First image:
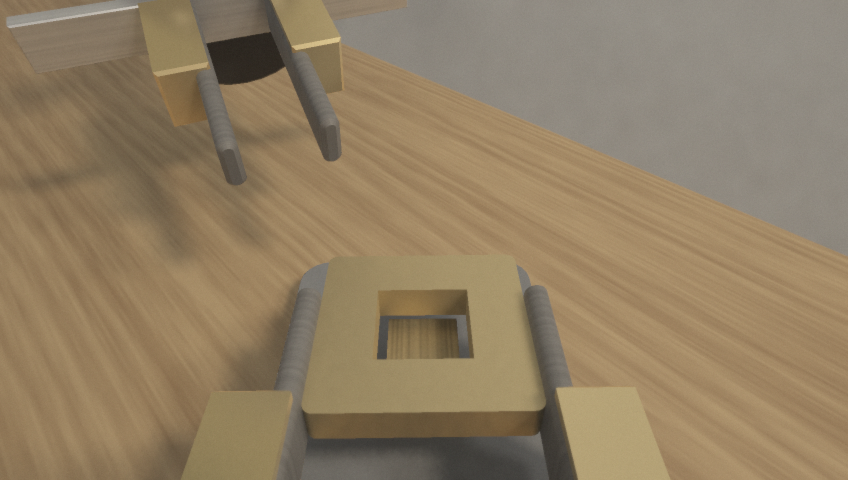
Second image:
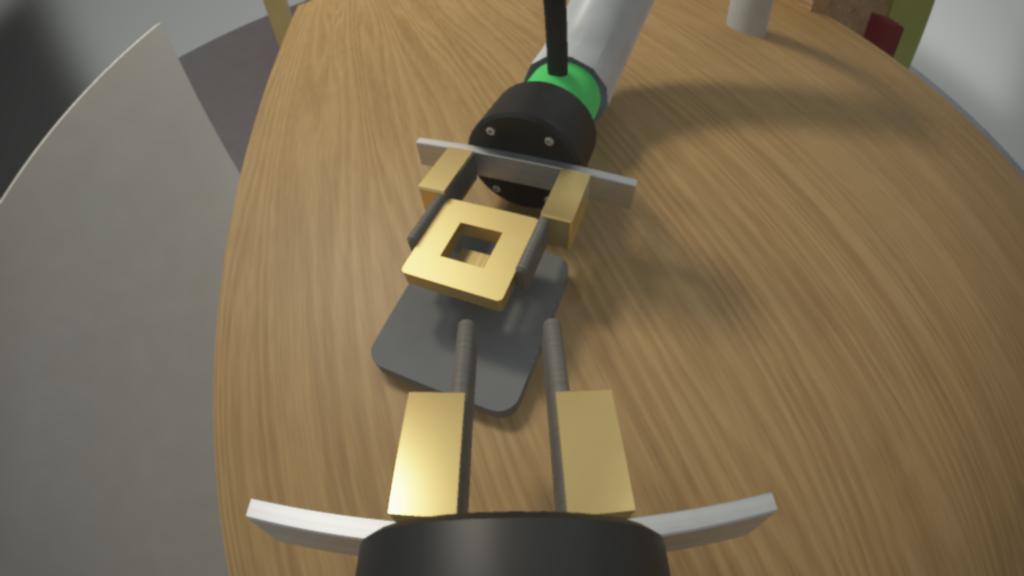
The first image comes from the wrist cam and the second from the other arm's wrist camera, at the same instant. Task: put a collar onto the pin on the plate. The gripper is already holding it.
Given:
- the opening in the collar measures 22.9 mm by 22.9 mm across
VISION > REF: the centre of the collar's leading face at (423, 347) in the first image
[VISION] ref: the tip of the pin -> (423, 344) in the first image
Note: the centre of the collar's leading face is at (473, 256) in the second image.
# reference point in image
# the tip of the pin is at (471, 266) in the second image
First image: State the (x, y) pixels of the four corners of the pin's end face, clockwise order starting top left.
(388, 319), (456, 318), (460, 372), (385, 373)

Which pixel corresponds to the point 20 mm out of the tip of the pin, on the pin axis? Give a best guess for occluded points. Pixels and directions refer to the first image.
(422, 287)

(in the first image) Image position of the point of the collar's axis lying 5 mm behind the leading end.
(423, 334)

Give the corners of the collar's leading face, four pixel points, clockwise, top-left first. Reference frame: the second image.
(451, 210), (539, 231), (502, 312), (405, 282)

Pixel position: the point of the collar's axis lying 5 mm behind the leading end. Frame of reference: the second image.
(472, 249)

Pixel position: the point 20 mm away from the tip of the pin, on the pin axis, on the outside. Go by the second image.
(465, 239)

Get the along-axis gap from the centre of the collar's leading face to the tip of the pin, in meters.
0.003 m

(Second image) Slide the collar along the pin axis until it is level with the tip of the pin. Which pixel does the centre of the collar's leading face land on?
(474, 260)

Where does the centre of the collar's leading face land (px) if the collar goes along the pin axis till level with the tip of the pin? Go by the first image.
(423, 356)

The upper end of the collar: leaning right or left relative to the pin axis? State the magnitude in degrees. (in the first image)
0 degrees

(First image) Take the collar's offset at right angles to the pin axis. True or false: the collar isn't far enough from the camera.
True

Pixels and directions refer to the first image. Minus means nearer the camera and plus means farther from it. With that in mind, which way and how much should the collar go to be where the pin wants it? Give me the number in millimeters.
+4 mm
